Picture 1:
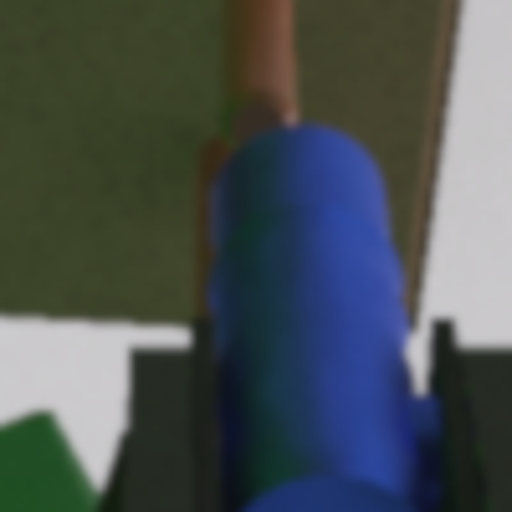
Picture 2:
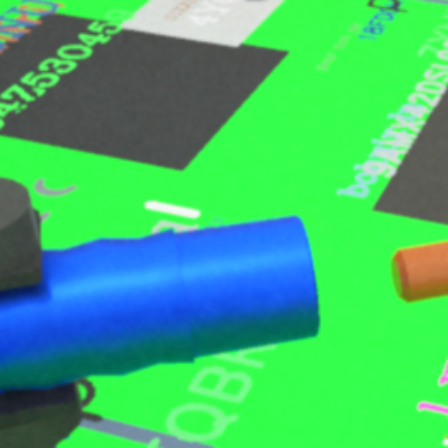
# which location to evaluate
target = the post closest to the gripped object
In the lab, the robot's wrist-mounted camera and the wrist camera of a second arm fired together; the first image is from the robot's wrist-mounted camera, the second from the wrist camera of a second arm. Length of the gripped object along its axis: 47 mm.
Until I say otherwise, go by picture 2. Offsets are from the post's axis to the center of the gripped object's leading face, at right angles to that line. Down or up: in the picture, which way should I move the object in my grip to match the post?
down
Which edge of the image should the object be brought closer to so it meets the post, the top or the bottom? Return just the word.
bottom
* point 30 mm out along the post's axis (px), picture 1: (263, 326)
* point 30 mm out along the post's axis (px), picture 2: (127, 326)
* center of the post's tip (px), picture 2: (395, 277)
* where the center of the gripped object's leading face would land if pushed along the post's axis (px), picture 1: (294, 136)
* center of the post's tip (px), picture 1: (258, 128)
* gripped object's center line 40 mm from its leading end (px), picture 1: (322, 496)
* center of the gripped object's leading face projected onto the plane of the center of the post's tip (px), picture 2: (396, 260)
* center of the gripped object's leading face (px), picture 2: (308, 275)
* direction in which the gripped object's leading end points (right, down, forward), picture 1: [0.00, -0.59, 0.81]
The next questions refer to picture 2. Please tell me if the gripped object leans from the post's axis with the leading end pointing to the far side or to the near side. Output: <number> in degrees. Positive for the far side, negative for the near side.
0
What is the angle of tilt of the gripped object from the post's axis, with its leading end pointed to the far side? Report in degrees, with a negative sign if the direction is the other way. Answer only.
0
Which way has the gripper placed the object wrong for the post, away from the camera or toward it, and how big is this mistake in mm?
Toward the camera, 2.4 mm.
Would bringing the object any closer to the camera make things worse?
Yes
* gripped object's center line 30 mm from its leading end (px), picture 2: (20, 321)
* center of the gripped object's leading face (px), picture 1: (297, 198)
